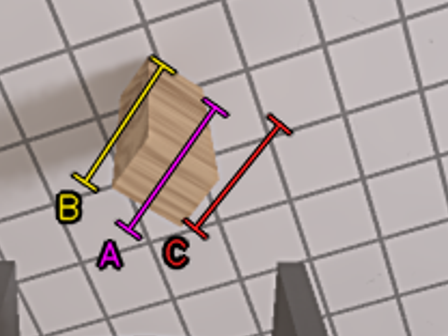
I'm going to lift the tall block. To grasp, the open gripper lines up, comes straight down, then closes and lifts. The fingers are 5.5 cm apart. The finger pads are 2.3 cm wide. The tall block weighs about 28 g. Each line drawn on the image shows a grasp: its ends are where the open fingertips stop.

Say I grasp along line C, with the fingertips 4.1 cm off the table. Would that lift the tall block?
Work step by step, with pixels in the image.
Open fingertips: [195, 228] and [279, 124]
Way in: clear.
Between the pads: nothing. They close 0.8 cm to the side of it.
Answer: No
